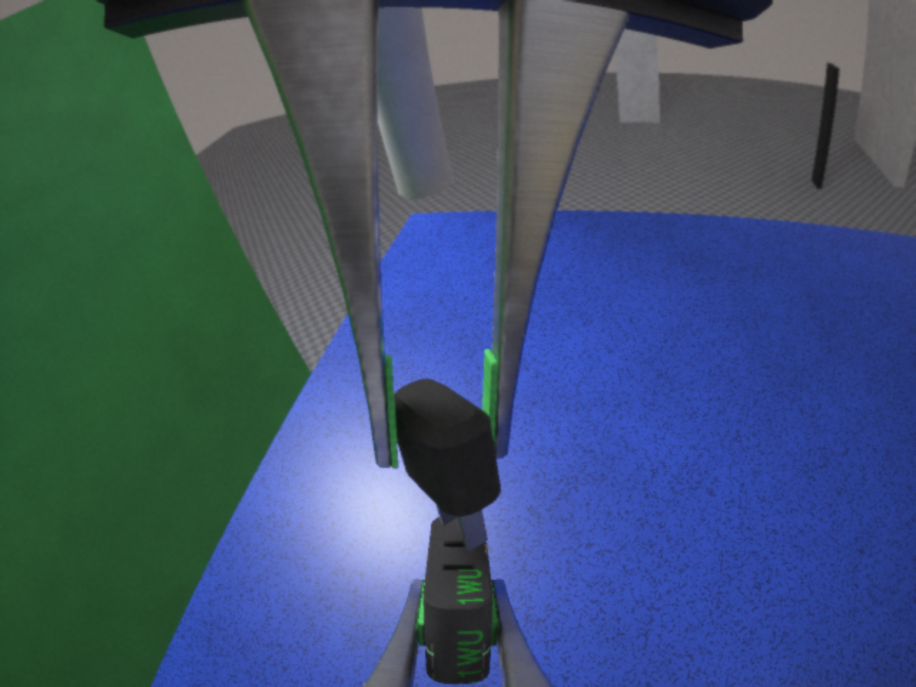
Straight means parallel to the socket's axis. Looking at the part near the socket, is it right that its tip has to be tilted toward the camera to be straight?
Yes
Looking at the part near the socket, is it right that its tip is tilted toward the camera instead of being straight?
No
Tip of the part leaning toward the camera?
No
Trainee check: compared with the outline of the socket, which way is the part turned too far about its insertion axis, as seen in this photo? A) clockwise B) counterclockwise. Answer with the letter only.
B
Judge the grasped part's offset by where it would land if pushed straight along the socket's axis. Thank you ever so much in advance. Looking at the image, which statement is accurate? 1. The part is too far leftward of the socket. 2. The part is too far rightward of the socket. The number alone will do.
2
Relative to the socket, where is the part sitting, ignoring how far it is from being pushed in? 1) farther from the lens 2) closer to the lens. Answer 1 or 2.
1
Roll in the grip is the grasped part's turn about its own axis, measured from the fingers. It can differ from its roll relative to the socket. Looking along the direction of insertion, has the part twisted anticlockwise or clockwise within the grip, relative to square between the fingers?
anticlockwise
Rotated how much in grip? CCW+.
+24°
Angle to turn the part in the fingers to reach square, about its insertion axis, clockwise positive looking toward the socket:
+24°
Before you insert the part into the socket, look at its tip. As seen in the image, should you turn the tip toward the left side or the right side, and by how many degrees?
The left side, 9 degrees
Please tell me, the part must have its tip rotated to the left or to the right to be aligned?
To the left.
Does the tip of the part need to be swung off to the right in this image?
No.
